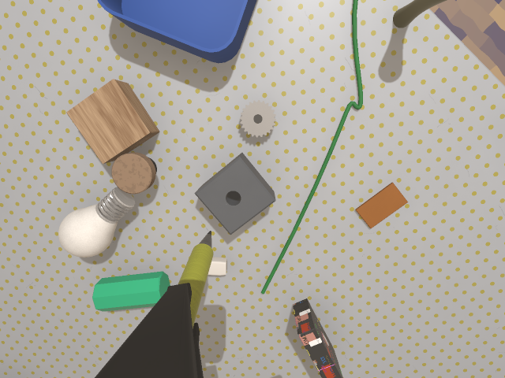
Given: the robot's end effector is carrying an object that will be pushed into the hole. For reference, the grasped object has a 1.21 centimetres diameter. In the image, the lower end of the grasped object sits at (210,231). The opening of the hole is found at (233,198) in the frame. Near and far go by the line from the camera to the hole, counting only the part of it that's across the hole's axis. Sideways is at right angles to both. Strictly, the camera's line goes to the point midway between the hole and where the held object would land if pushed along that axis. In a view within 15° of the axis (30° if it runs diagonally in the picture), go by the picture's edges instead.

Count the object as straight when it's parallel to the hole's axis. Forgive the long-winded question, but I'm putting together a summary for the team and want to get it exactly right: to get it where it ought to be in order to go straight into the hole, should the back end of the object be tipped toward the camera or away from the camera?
Toward
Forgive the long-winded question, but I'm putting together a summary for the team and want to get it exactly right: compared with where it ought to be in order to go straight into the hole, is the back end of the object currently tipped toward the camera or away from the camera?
Away
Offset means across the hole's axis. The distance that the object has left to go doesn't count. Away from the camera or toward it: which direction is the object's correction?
Toward the camera.
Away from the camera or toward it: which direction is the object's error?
Away from the camera.
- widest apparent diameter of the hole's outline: 15 px
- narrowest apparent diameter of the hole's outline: 15 px
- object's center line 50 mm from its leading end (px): (195,274)
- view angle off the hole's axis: 16°
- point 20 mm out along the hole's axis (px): (231,204)
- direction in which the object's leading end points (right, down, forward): [0.04, -0.30, 0.95]
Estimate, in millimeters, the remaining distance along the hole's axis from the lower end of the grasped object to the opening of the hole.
Unclear from this far: about 63 to 91 mm. A closer look would help.
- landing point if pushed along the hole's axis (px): (224,201)
